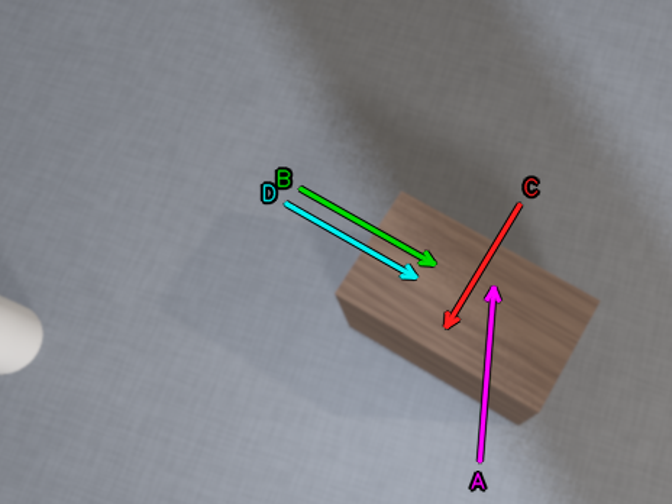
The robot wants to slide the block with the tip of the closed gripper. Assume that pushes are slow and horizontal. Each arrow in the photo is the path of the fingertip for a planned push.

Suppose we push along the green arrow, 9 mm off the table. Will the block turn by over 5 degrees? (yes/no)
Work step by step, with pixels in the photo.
The push goes from [300, 188] to [433, 263].
In the photo, it goes mostly right.
The center of mass is at [463, 314]. Projected to the push's height, it's at [461, 323].
The push's line passes above the center of mass.
Pushing right, above the center of mass, turns it clockwise.
Answer: yes
